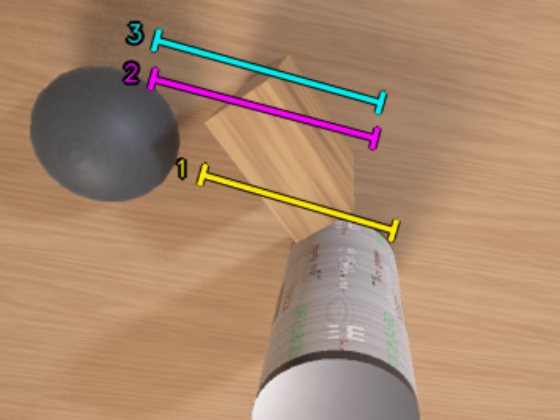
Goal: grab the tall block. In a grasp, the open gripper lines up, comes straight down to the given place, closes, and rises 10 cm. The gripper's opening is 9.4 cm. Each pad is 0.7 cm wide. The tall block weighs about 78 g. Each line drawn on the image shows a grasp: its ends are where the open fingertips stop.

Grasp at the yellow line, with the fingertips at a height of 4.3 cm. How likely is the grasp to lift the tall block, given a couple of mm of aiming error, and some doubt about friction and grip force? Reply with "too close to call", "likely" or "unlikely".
unlikely
